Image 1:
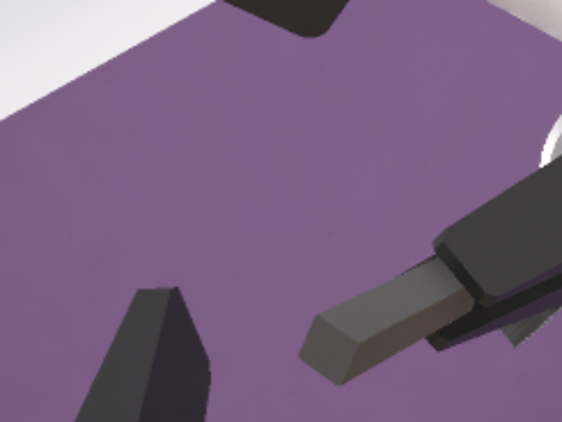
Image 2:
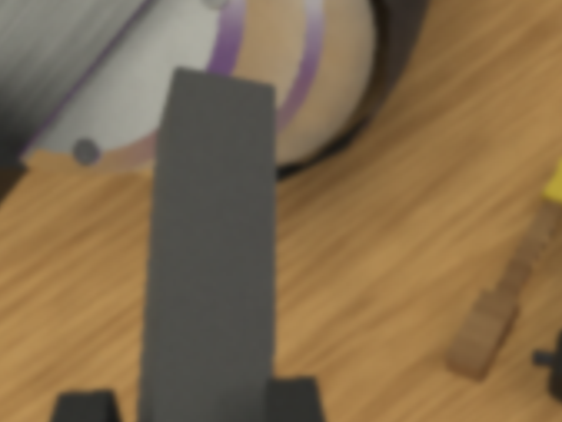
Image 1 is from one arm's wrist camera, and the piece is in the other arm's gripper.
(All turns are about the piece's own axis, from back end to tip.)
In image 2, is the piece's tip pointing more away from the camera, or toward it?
Away
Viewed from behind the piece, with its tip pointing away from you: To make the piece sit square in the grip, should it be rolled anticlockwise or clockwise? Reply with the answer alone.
Anticlockwise
